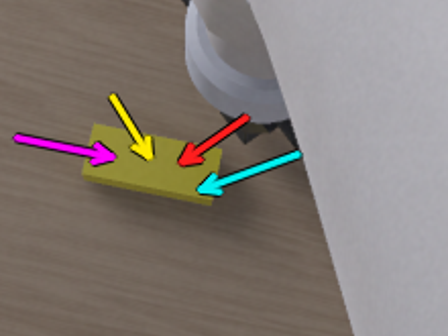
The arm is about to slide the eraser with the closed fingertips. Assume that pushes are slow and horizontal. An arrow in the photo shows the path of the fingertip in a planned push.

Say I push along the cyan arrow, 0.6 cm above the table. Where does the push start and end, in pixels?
From [297, 154] to [201, 189]

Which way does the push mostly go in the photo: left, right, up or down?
left

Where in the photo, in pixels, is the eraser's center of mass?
[152, 164]

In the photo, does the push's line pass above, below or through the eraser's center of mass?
Below it

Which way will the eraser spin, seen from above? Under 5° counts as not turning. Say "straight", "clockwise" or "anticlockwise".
clockwise
